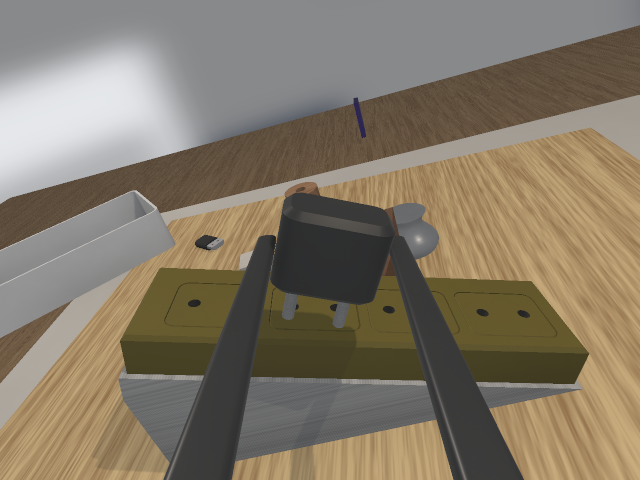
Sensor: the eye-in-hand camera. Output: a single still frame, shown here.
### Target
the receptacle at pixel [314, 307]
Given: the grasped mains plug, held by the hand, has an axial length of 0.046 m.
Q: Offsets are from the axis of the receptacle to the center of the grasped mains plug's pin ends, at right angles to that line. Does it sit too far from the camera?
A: No.
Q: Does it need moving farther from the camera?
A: Yes.
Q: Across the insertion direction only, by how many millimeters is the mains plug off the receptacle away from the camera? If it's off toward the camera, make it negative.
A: -26.1 mm
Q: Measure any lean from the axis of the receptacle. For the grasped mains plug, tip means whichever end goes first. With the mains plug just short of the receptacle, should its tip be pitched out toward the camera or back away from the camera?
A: Back away from the camera
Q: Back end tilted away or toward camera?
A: away
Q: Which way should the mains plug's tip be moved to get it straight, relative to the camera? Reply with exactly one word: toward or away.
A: away
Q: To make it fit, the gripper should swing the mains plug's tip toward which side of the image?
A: Right
